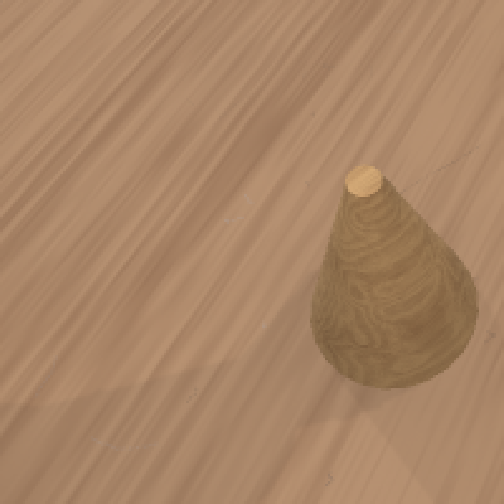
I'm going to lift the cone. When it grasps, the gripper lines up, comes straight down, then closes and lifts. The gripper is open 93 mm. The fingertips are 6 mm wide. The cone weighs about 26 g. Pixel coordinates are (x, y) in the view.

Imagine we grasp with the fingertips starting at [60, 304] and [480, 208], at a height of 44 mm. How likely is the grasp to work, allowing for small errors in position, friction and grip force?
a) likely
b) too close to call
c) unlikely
a
